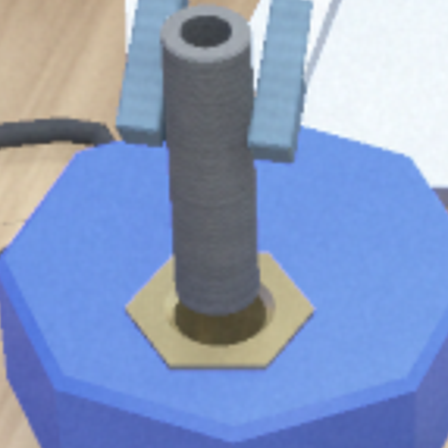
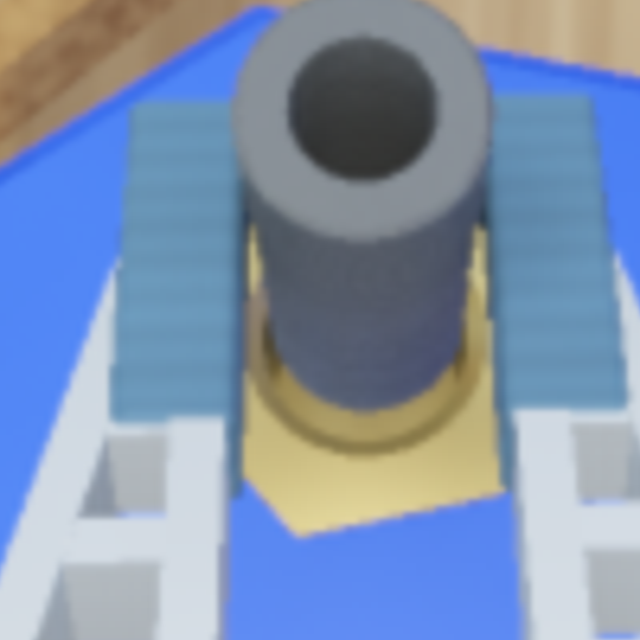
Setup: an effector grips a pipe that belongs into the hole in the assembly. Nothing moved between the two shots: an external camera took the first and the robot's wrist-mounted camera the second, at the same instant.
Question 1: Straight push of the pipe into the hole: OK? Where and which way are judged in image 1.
Yes. It's lined up and straight, so slide it straight in.
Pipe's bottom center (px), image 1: (217, 286)
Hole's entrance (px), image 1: (219, 307)
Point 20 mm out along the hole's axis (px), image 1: (215, 218)
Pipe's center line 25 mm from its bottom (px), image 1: (212, 171)
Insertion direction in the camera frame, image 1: [-0.06, 0.66, 0.75]
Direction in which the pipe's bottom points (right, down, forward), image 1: [-0.06, 0.66, 0.75]
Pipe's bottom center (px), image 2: (367, 317)
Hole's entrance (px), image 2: (365, 335)
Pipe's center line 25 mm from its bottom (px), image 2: (365, 236)
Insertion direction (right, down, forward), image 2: [-0.03, 0.26, 0.96]
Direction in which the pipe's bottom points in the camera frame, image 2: [-0.03, 0.26, 0.97]
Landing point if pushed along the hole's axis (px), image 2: (367, 332)
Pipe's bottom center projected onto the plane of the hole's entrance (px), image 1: (218, 308)
